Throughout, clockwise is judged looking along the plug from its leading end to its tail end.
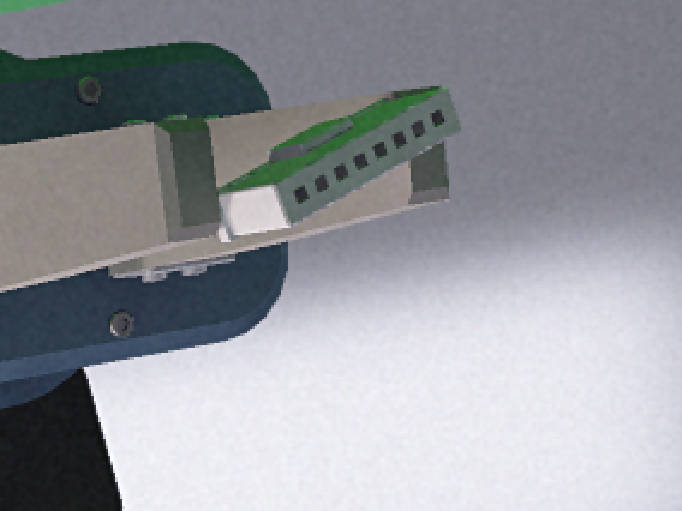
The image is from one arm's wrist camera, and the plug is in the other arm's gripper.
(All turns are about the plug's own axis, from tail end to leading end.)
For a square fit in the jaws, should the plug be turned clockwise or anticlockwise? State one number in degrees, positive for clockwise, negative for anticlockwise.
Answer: 18
